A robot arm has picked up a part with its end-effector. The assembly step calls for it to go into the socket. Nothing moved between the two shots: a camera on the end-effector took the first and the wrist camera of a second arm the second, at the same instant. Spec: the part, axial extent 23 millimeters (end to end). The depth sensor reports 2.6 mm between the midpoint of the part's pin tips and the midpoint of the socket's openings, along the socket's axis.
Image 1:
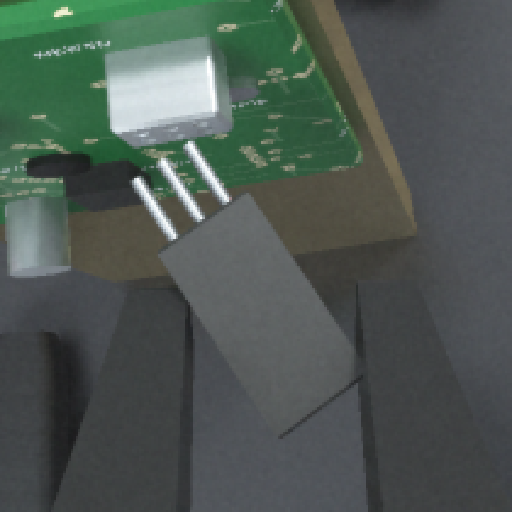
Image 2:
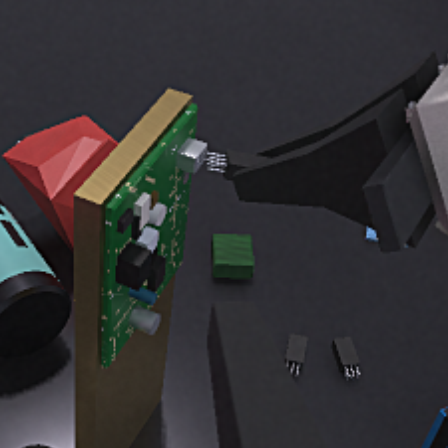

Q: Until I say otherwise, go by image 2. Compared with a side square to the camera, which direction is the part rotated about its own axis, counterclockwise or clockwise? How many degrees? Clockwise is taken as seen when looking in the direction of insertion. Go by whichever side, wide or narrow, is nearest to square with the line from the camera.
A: Unclear from this view: probably between 0° and 49° counterclockwise. I'd look again from closer, or from another side.
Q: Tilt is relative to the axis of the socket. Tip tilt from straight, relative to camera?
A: 27° toward the camera.
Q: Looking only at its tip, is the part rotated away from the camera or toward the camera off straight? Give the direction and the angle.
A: Toward the camera, 27°
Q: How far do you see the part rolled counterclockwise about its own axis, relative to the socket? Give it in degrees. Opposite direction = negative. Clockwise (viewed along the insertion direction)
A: -10
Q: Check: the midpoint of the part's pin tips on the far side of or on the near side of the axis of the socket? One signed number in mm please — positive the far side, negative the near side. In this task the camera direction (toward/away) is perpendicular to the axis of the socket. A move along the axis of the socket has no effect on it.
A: -1.3
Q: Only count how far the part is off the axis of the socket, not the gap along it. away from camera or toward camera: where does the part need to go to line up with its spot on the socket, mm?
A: away from camera, 1.3 mm
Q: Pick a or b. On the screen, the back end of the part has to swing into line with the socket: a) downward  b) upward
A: a
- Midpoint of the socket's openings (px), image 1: [173, 132]
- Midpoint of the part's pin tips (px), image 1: [162, 163]
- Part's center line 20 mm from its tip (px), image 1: [301, 372]
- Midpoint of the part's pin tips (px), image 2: [207, 160]
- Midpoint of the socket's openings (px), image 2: [201, 158]
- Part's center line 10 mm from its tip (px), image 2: [237, 166]
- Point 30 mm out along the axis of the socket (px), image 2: [288, 188]
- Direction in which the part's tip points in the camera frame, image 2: [-0.98, -0.20, -0.04]
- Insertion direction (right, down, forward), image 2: [-0.86, -0.28, 0.42]
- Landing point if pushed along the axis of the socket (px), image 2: [200, 158]
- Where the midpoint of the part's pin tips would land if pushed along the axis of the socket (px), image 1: [159, 132]
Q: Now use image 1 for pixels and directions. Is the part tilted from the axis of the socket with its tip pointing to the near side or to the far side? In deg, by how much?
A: Near side, 6°
